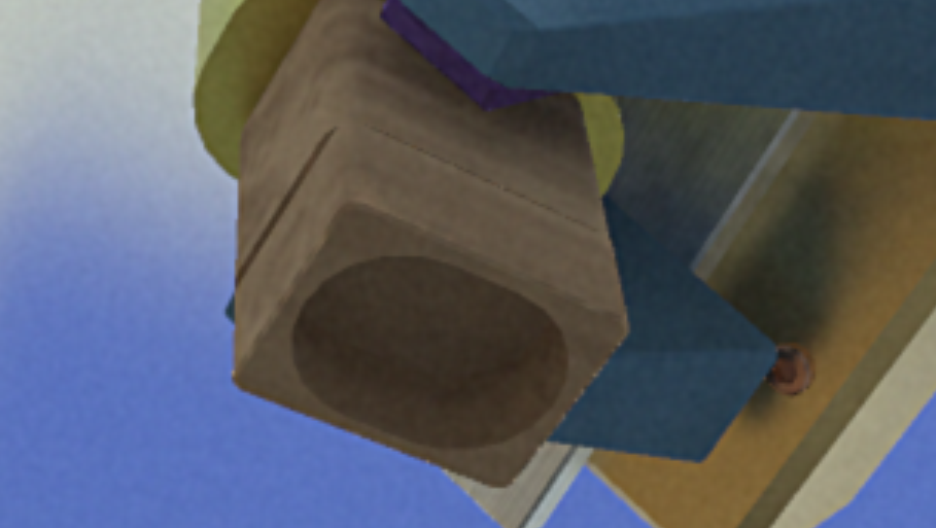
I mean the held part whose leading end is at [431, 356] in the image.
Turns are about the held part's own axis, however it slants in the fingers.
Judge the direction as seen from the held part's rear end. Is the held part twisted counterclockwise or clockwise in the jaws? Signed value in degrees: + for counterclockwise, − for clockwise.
4
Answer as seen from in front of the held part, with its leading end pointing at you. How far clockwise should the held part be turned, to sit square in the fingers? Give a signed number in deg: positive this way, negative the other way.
-4
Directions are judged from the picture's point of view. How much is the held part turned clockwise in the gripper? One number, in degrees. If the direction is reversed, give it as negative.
4
